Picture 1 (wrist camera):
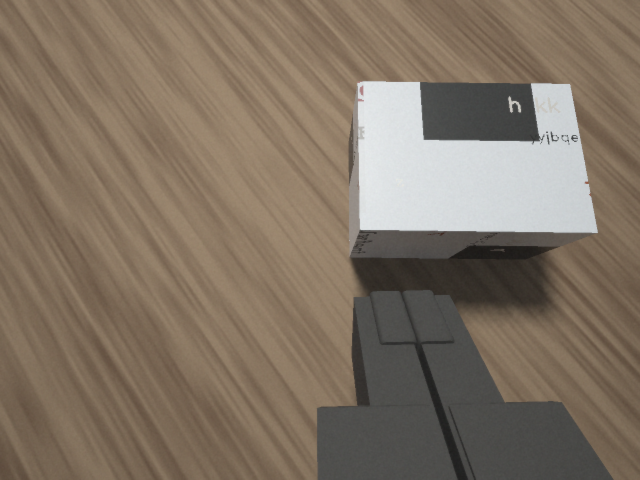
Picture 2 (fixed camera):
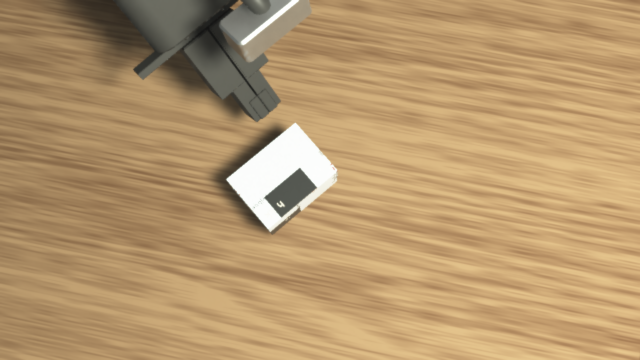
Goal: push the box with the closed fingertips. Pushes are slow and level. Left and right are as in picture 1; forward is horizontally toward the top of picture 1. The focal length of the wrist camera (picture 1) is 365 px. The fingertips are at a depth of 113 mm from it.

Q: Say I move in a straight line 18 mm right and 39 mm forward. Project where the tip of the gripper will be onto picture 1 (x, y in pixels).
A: (445, 204)

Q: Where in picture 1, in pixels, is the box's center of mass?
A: (449, 178)

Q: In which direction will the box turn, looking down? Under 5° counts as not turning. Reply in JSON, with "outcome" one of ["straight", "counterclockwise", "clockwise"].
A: {"outcome": "straight"}

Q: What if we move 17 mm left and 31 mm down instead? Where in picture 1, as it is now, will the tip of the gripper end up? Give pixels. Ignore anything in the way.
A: (337, 326)

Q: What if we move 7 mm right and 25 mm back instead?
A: (426, 413)

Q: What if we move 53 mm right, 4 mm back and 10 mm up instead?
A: (593, 336)

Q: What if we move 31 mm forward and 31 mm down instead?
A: (377, 248)
